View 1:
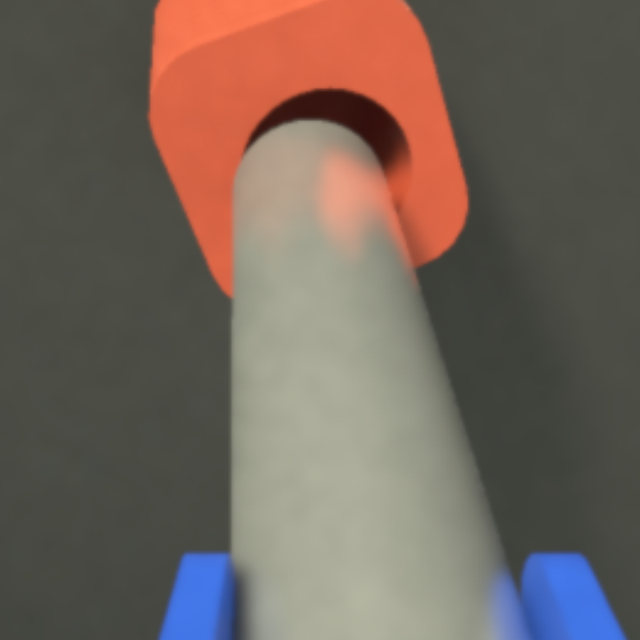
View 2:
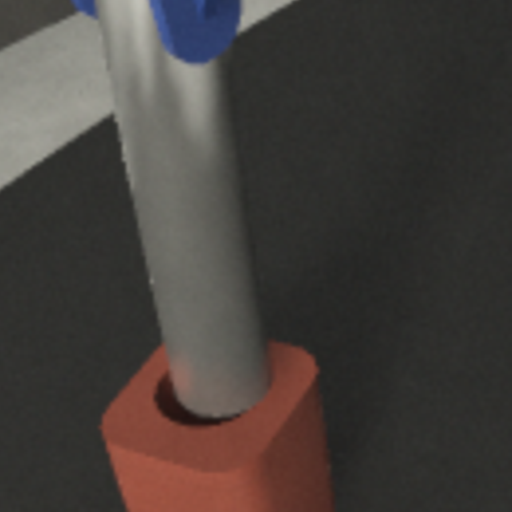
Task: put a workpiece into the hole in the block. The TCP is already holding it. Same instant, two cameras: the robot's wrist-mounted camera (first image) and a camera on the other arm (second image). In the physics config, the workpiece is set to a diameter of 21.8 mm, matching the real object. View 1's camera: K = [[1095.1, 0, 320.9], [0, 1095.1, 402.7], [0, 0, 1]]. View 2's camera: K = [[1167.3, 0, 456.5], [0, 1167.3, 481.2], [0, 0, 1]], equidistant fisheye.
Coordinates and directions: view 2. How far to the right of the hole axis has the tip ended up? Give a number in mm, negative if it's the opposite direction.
3.5
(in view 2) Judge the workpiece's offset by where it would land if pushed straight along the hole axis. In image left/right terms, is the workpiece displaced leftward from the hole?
No
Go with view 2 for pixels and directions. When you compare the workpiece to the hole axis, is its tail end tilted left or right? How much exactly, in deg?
Right, 0.7 deg
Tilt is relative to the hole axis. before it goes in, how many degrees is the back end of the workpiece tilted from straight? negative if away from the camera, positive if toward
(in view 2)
+2.6°
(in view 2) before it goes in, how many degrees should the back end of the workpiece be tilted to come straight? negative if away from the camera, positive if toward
-2.6°
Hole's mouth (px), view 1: [326, 174]
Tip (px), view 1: [309, 195]
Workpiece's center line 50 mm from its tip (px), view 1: [337, 378]
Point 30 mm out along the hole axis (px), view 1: [355, 268]
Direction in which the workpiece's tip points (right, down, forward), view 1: [-0.07, -0.54, 0.84]
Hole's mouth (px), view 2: [209, 388]
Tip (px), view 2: [223, 380]
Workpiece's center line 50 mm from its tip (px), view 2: [189, 190]
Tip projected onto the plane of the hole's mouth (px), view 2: [225, 387]
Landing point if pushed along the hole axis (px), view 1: [308, 190]
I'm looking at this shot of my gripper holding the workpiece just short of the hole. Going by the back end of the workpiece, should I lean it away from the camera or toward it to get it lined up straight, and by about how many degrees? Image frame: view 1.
Away from the camera, 1.5°
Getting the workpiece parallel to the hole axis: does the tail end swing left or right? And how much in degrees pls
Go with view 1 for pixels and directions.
Right, 2.3 deg
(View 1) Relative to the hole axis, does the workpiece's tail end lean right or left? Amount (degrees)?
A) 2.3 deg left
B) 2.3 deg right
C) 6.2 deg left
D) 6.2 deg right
A
